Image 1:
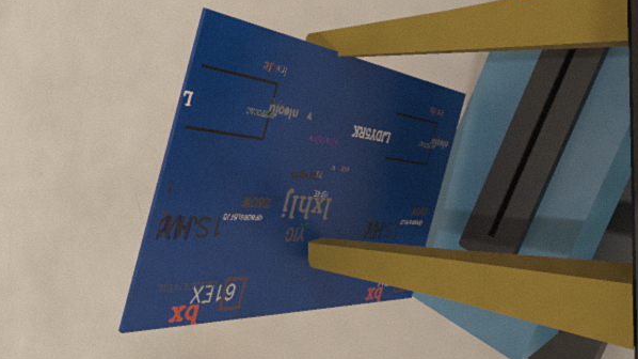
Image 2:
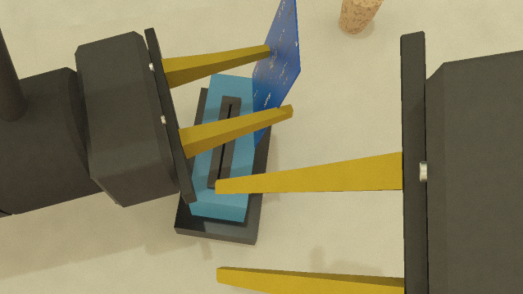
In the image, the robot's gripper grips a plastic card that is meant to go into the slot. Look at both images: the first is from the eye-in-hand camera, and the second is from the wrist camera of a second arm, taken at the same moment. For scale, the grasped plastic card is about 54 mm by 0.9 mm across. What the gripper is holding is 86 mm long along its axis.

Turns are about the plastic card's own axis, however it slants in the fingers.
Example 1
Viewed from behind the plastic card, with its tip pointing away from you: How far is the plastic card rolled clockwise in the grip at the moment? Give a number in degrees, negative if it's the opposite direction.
13

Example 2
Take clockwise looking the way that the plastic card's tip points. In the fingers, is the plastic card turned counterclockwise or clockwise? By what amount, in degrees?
Clockwise, 13°

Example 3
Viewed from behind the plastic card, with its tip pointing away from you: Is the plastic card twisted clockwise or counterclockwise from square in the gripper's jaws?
Clockwise

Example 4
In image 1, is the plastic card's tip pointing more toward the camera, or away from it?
Away

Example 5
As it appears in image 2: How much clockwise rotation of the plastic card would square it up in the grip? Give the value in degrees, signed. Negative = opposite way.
-13
